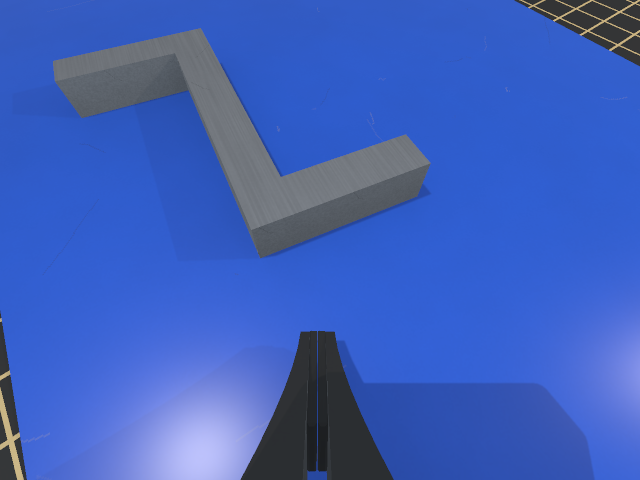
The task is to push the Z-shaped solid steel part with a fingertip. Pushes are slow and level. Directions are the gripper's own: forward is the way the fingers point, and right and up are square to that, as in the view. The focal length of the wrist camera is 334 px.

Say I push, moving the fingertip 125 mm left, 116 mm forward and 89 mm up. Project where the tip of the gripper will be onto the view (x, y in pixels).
(66, 46)

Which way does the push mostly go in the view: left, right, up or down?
up

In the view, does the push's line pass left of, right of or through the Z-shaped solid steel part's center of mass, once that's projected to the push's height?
Left of it

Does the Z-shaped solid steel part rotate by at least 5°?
Yes

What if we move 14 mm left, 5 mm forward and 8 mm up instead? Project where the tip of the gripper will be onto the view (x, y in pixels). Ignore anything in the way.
(266, 312)
